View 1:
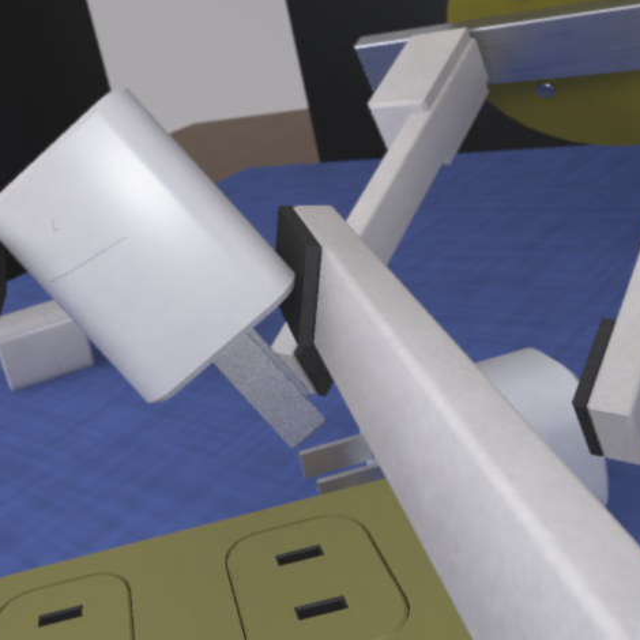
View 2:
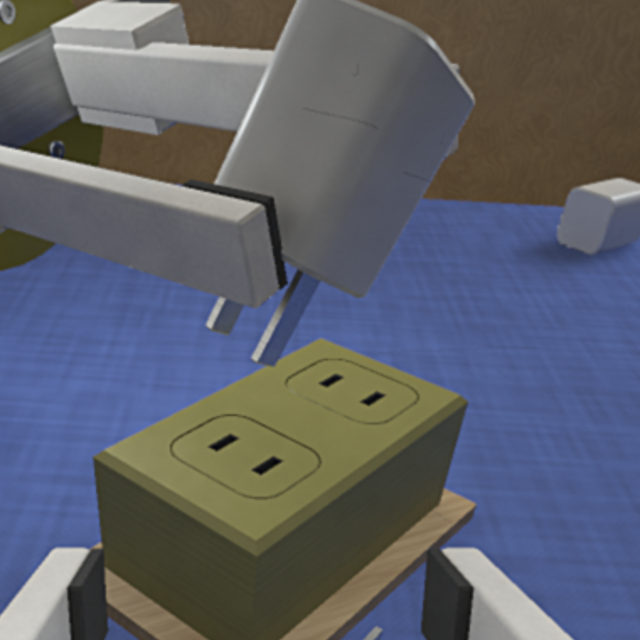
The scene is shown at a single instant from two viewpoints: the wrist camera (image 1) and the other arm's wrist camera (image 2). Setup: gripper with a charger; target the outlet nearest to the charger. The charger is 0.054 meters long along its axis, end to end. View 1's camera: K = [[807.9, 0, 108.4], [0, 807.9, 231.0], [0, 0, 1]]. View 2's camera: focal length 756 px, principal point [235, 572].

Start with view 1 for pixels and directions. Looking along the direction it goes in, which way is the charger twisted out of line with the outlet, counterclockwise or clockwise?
It's twisted 2° clockwise out of line.

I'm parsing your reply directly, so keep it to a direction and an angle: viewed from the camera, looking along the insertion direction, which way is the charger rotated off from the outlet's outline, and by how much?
clockwise 2°

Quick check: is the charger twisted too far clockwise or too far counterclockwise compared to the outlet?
clockwise

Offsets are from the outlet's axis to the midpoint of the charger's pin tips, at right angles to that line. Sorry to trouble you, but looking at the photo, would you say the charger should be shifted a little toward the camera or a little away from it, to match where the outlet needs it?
toward

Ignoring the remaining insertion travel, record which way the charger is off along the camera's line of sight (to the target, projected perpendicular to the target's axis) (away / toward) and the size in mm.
Away, 1.4 mm

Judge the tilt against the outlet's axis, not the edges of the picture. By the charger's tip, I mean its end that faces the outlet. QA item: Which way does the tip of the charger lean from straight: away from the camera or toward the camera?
The tip leans 7° toward the camera.

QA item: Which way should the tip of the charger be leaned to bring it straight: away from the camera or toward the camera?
The tip should be leaned 7° away from the camera.

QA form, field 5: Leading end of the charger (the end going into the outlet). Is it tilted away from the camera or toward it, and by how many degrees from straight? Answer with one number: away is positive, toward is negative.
-7°

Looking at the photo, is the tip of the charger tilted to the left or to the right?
To the right.

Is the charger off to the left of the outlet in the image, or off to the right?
It's off to the right.
